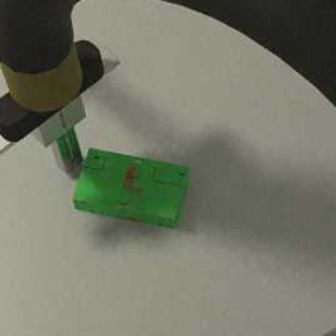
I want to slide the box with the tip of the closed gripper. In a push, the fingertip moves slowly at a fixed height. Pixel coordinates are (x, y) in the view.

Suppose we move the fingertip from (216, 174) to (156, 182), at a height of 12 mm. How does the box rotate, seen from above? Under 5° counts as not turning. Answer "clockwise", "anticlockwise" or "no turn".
no turn

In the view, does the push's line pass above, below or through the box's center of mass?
Through it

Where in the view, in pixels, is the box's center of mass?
(132, 188)

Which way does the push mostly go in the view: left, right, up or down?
left
